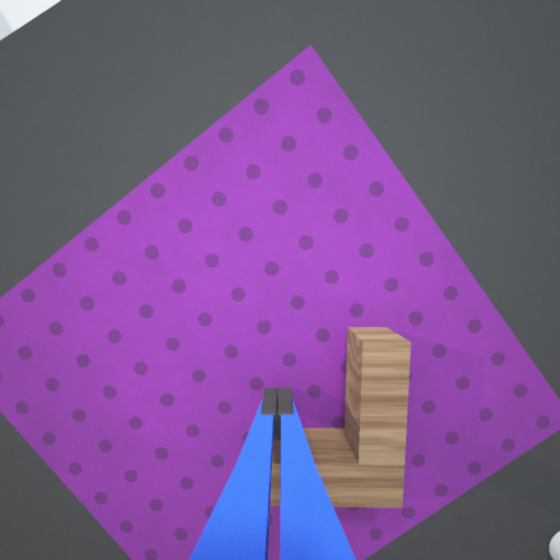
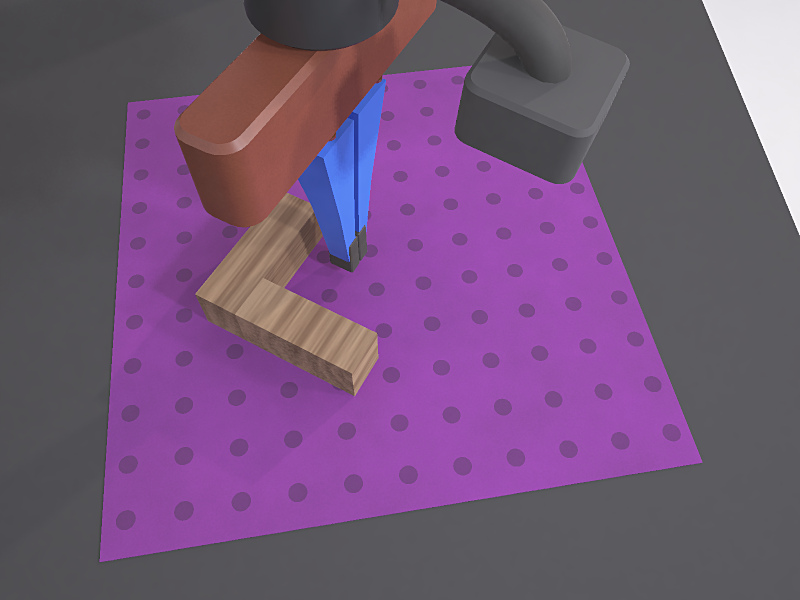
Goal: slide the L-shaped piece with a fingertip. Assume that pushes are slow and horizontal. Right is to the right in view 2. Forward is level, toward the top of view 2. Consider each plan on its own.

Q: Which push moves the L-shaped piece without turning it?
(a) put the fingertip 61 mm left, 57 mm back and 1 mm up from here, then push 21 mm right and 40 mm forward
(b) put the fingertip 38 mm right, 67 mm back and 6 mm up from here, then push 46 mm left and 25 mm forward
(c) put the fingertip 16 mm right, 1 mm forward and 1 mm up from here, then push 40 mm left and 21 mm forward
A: (b)

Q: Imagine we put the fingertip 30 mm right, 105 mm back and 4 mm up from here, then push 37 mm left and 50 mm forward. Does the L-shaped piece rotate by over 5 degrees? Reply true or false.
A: false

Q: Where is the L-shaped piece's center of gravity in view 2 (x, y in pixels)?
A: (283, 296)

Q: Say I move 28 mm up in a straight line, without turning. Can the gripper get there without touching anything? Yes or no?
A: Yes

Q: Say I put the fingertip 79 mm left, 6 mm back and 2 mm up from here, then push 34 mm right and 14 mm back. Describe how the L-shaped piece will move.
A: It slides along with almost no turn.

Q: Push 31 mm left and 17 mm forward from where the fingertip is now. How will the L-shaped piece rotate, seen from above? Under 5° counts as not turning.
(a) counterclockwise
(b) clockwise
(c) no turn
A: a
